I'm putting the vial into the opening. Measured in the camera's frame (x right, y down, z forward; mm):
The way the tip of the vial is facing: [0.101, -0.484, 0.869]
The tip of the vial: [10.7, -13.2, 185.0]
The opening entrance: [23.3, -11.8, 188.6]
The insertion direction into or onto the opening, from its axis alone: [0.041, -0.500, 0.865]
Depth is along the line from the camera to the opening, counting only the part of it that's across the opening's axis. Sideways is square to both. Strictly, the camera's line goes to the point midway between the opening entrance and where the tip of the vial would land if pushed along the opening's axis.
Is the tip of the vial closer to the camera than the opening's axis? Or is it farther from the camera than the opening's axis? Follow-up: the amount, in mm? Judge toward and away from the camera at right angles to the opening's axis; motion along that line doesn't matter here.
Closer, 4.5 mm

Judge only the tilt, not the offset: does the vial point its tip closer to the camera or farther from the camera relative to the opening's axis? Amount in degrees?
Farther, 1 deg

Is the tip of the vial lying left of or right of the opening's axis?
Left

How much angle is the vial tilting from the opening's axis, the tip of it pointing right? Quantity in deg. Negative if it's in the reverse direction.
+3
